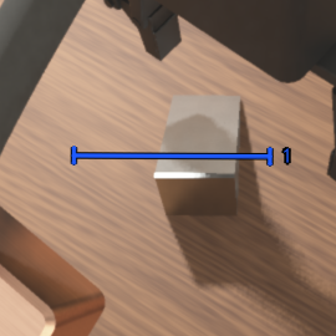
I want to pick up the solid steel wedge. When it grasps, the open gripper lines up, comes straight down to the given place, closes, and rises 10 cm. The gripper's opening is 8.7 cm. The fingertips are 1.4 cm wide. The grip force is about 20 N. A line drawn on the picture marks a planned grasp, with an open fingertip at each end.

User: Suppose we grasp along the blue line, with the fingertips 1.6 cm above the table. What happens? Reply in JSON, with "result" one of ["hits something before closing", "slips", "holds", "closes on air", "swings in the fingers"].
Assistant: {"result": "holds"}
